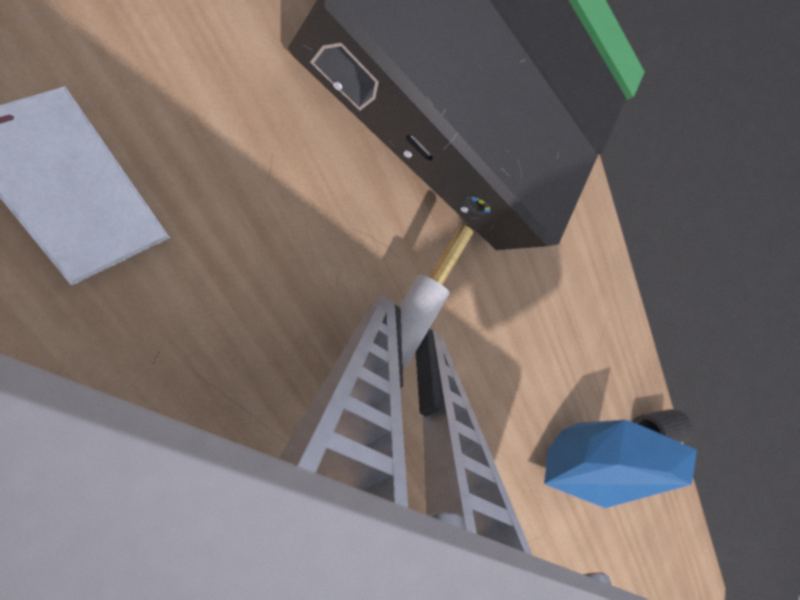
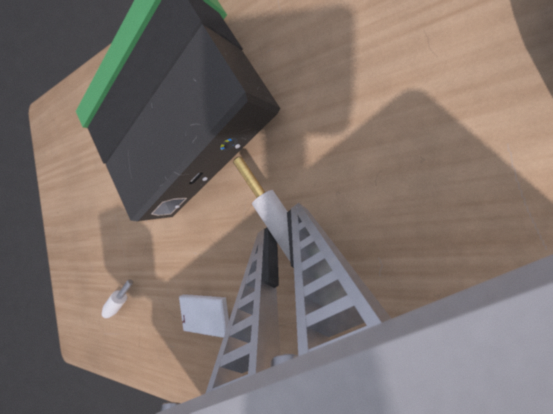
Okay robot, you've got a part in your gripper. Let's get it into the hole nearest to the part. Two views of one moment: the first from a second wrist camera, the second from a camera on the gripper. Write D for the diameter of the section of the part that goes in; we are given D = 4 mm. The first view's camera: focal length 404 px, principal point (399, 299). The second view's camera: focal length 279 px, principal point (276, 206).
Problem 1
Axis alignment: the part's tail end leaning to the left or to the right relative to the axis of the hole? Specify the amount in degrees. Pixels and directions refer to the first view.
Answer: 4° left
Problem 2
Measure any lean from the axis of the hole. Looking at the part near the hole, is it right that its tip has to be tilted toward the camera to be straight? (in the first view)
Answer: No
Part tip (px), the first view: (467, 227)
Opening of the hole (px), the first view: (477, 206)
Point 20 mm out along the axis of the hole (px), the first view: (445, 267)
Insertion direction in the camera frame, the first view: [0.46, -0.86, 0.24]
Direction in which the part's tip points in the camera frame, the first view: [0.51, -0.85, 0.14]
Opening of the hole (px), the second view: (229, 144)
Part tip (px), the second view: (236, 158)
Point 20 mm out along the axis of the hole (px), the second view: (253, 186)
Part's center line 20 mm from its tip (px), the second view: (265, 201)
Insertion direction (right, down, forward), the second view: [-0.50, -0.84, 0.23]
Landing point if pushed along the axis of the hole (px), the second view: (228, 144)
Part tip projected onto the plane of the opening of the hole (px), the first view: (479, 205)
